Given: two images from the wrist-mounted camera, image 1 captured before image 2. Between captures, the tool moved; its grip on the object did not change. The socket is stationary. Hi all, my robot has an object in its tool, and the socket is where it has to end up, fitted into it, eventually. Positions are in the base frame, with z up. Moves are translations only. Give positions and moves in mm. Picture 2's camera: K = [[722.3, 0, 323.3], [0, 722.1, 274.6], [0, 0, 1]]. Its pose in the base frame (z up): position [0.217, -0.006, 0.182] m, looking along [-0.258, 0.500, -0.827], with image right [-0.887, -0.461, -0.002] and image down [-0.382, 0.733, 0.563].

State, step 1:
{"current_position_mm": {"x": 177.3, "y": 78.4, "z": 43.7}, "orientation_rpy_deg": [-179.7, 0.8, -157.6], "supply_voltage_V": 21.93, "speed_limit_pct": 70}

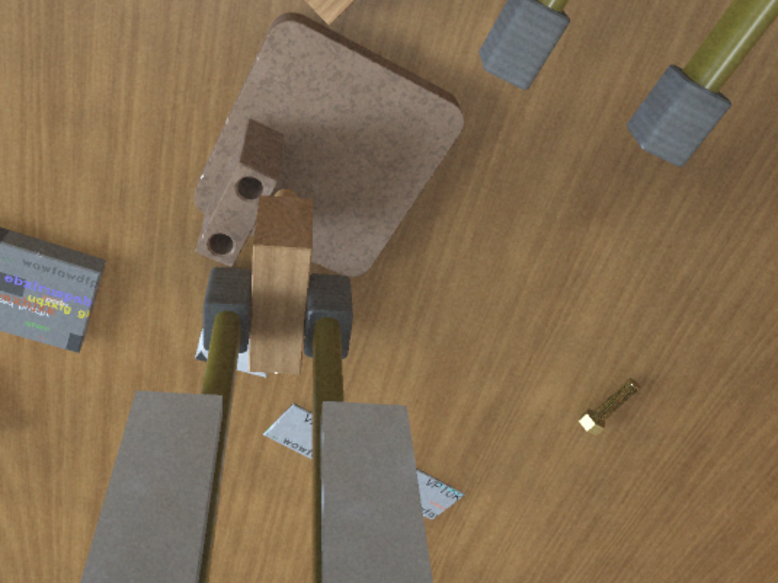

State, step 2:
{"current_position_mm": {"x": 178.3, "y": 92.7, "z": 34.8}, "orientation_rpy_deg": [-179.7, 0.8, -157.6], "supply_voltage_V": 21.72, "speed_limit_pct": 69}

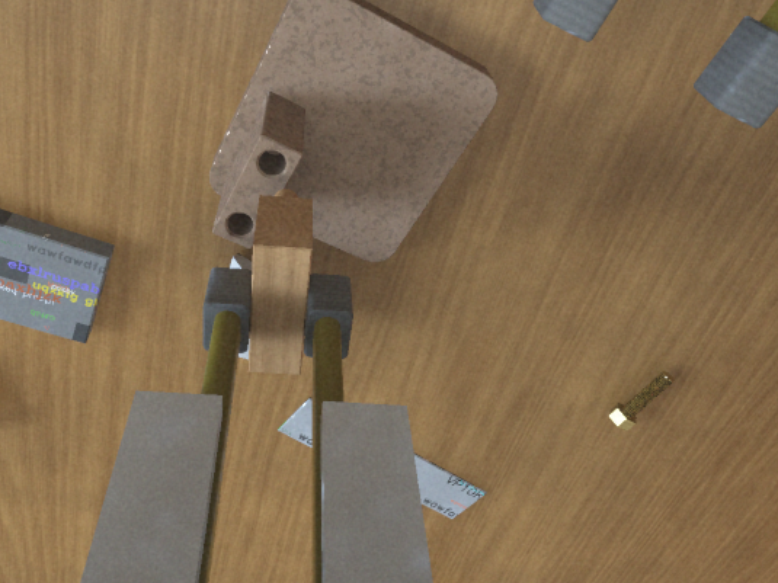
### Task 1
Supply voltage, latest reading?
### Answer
21.72 V
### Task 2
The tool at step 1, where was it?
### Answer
{"x": 177.3, "y": 78.4, "z": 43.7}
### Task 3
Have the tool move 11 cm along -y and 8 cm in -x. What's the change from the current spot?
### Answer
{"x": -80.0, "y": -110.0, "z": 0.0}
